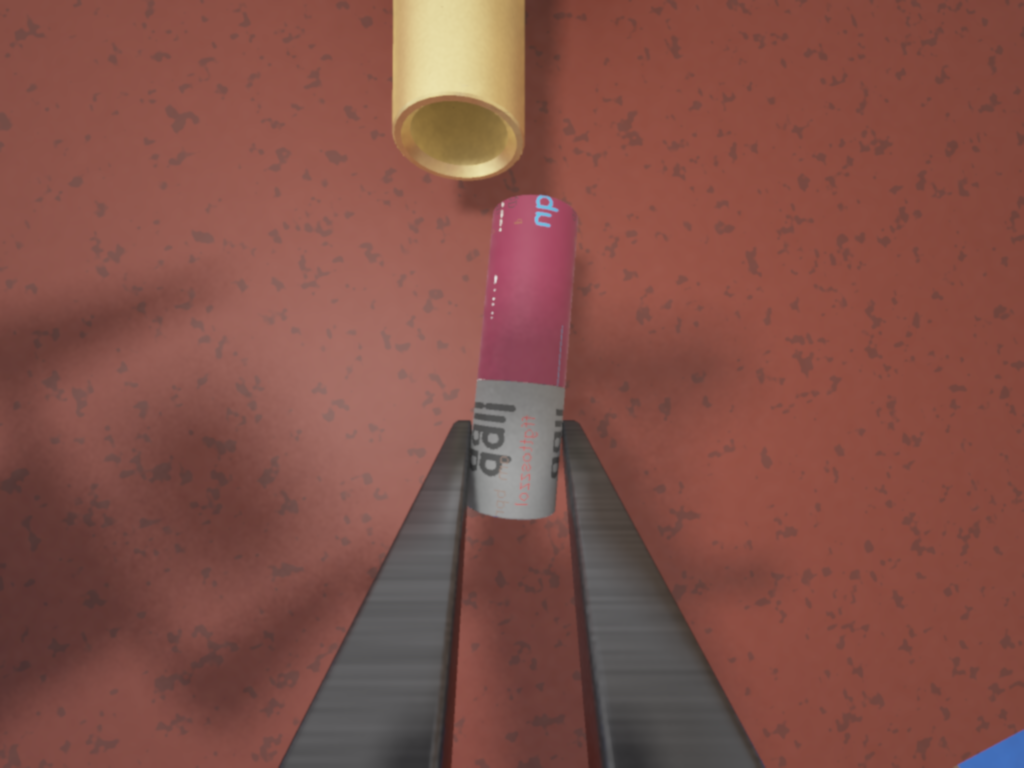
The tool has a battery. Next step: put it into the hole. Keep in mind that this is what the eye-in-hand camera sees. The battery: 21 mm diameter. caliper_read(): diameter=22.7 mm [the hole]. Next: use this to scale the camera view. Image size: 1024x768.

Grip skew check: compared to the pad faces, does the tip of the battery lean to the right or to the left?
right
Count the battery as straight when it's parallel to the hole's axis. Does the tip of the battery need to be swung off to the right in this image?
No.
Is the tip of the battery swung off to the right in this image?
Yes.
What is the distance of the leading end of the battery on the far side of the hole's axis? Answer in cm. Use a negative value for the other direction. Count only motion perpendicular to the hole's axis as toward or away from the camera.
0.44
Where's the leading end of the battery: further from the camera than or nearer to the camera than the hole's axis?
further
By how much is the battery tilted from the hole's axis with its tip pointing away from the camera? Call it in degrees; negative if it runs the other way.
2.4
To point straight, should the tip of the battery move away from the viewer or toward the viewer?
toward
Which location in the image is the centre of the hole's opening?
[459, 145]
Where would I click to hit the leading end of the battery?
[535, 217]
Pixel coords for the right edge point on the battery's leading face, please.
[577, 222]
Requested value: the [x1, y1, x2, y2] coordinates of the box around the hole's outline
[410, 108, 507, 173]
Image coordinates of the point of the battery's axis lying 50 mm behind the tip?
[517, 419]
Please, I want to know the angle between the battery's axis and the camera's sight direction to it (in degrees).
62.1 degrees
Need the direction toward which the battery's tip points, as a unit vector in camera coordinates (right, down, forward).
[0.09, -0.99, 0.08]
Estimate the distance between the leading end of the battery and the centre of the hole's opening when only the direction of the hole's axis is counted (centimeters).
1.51 cm
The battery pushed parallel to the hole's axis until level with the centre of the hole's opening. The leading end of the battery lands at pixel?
[535, 158]
